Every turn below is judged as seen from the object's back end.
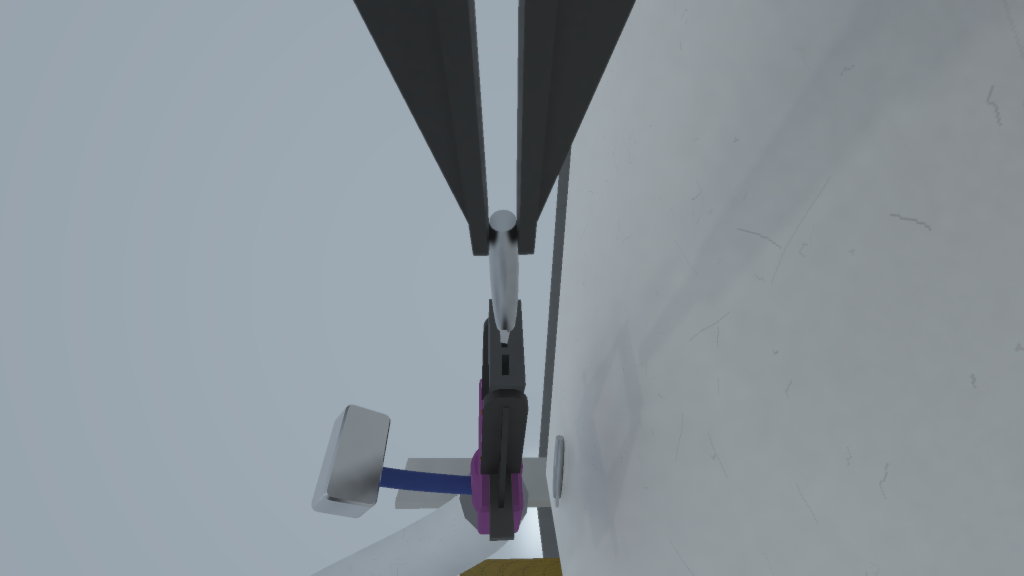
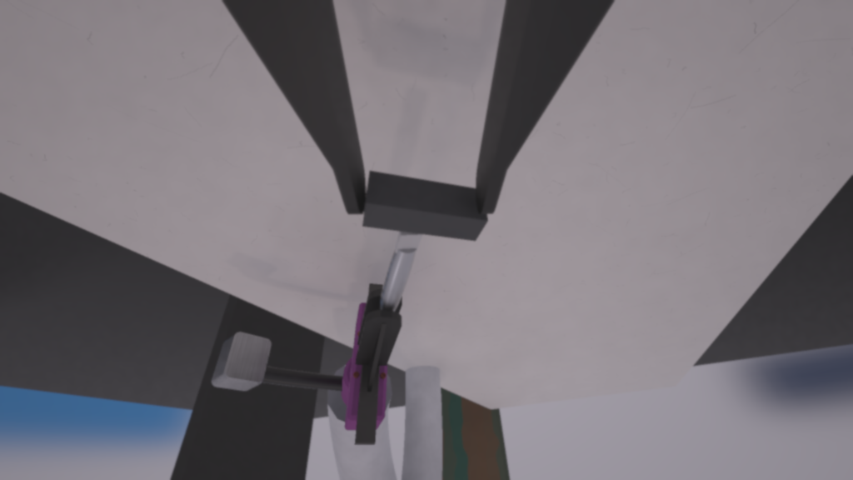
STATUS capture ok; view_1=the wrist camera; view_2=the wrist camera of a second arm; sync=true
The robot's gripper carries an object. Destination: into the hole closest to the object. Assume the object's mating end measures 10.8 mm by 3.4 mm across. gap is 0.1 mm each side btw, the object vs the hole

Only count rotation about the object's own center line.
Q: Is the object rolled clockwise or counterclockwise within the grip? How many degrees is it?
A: Clockwise, 12 degrees
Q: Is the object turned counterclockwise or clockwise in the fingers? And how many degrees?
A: Clockwise, 12 degrees
